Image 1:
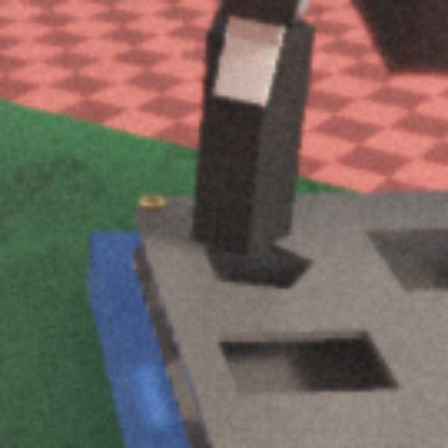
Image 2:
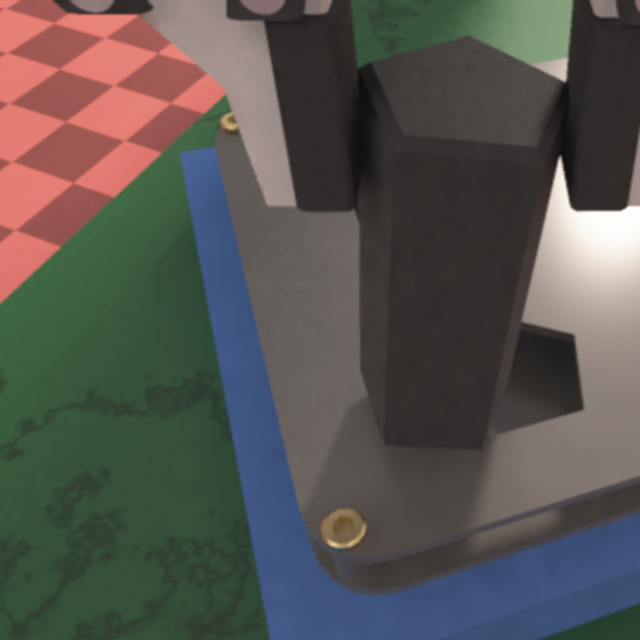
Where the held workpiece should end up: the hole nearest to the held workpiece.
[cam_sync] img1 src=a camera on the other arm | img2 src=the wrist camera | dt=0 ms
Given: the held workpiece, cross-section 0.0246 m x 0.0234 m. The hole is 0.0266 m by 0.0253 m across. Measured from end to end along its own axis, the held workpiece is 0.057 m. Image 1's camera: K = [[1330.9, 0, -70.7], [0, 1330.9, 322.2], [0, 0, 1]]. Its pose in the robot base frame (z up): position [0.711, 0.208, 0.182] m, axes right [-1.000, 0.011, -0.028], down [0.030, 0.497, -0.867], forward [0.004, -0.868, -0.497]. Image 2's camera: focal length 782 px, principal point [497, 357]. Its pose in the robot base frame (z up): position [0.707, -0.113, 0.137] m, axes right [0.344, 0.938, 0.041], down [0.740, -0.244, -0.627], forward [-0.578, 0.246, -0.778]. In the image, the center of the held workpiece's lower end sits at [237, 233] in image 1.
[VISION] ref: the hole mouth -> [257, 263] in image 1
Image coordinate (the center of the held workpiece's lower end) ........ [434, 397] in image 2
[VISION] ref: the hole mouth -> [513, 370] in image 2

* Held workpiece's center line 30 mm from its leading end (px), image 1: [247, 125]
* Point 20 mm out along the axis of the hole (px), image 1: [265, 188]
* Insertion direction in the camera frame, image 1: [0.03, 0.87, 0.50]
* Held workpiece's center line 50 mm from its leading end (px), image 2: [464, 140]
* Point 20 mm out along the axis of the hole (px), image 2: [521, 289]
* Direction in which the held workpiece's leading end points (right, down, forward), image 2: [-0.13, 0.63, 0.76]
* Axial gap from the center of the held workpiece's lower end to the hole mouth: 1.2 mm
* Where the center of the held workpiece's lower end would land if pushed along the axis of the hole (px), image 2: [434, 401]
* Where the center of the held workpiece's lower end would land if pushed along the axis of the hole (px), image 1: [236, 237]
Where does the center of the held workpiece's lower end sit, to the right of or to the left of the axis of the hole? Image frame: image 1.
Left
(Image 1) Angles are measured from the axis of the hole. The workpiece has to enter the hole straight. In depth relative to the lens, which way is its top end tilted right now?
Toward the lens
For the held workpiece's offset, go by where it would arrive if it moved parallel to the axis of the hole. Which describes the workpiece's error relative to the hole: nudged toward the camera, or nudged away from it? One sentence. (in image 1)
It's nudged away from the camera.
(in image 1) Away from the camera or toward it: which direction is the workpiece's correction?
Toward the camera.
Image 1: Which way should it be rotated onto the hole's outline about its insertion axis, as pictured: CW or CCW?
CCW
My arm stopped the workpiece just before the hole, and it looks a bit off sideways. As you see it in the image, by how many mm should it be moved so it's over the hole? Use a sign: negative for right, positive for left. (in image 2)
-13.2 mm
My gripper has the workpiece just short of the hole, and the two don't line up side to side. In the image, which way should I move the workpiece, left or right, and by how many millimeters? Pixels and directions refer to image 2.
Right, 13.2 mm
